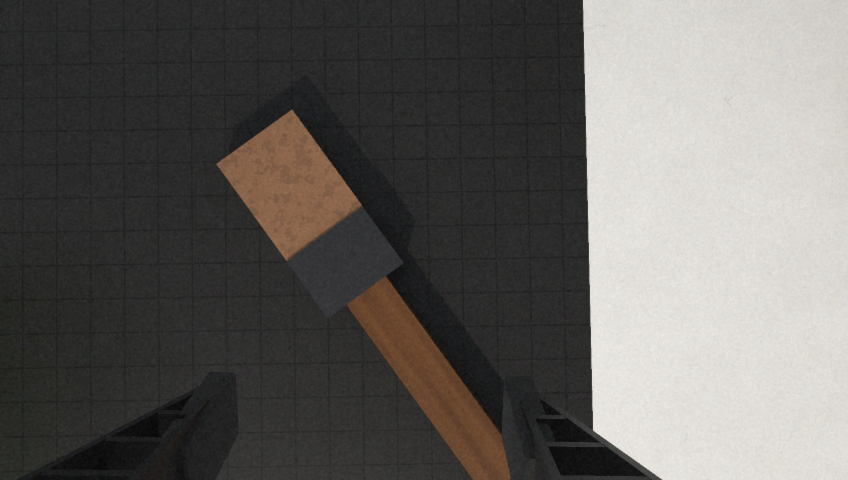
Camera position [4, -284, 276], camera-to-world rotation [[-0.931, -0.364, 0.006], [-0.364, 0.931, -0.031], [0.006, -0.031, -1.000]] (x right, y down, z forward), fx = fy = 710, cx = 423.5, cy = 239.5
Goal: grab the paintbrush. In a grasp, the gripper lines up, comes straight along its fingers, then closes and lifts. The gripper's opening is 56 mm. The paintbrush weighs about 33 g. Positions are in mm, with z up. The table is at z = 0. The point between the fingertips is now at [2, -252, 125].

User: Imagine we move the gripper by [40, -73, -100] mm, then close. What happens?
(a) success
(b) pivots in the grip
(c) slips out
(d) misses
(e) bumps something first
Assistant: d

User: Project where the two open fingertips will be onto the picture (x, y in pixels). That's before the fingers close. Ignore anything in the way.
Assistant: [282, 114] and [440, 116]
